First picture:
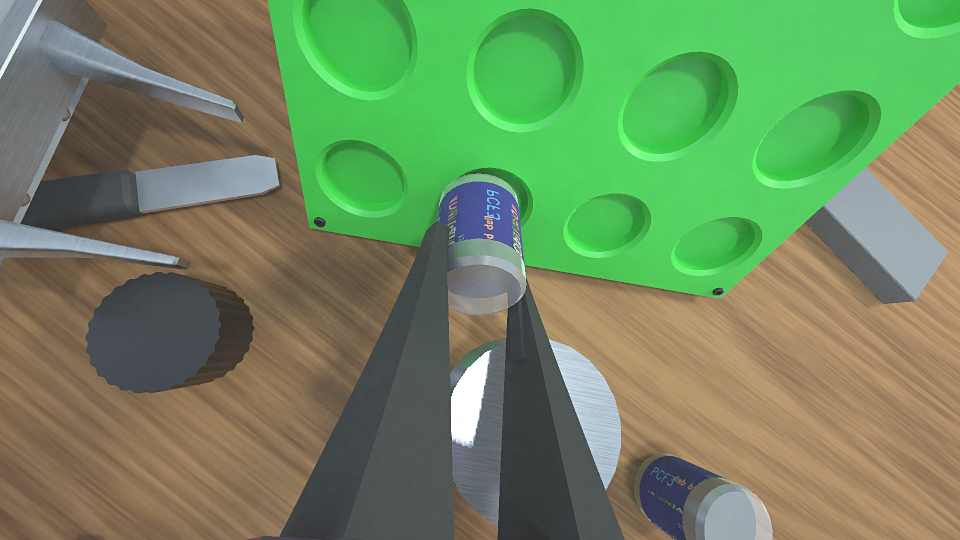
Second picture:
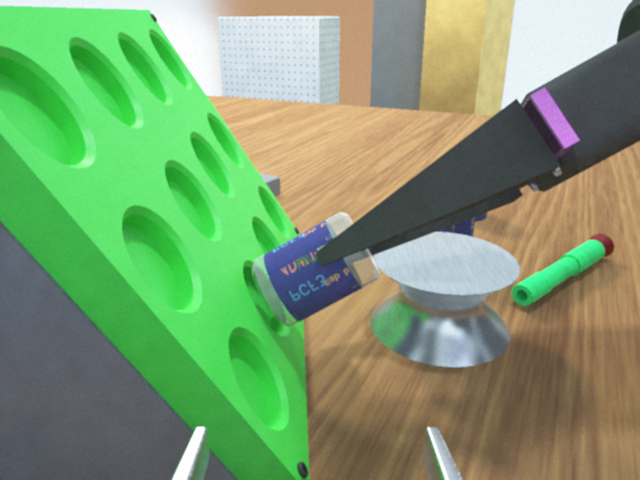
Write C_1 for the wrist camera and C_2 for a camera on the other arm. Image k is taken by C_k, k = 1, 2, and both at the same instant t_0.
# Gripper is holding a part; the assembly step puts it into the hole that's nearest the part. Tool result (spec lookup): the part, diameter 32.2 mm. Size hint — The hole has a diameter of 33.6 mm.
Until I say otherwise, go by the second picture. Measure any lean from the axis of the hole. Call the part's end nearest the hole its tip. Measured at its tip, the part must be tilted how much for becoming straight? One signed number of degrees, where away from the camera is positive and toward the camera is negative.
+3.4°

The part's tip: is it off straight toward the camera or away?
Toward, by 3.4°.

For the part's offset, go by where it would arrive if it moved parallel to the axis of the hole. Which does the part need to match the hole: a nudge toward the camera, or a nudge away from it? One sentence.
It needs a nudge away from the camera.

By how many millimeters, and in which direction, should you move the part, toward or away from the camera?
5.6 mm away from the camera
